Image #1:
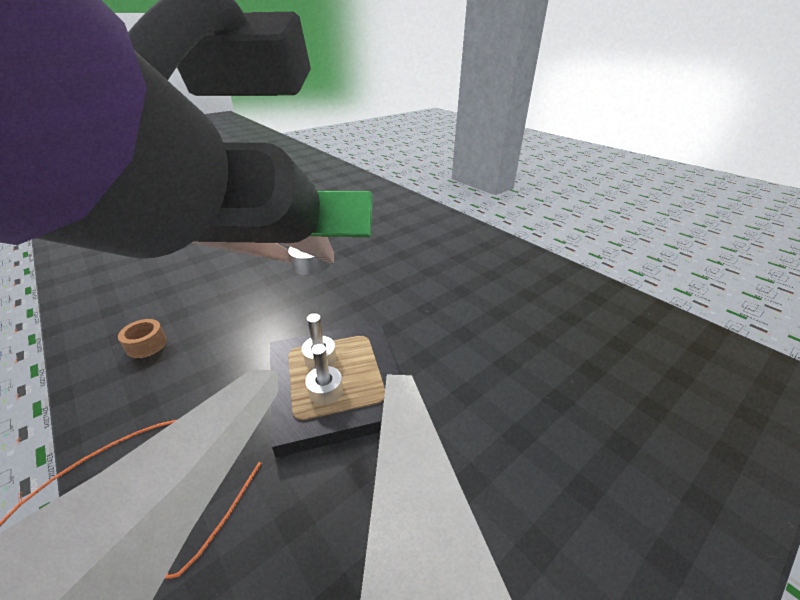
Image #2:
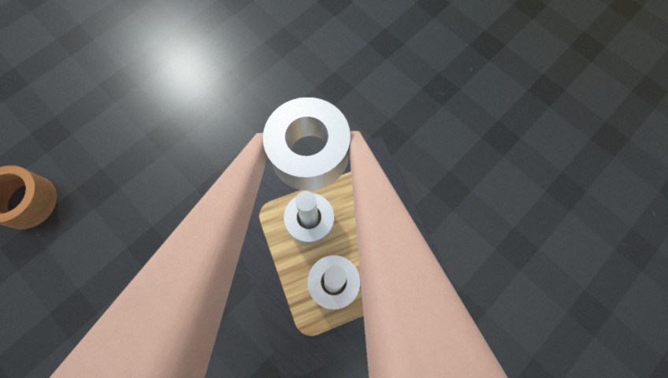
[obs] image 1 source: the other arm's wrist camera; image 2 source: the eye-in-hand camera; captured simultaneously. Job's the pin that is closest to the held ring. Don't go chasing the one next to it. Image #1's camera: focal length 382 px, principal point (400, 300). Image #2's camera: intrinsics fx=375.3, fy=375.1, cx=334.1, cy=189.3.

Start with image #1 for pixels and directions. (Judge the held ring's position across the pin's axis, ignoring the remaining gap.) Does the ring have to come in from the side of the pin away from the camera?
Yes
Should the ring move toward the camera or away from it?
toward
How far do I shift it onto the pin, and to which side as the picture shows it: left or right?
5.1 mm to the left
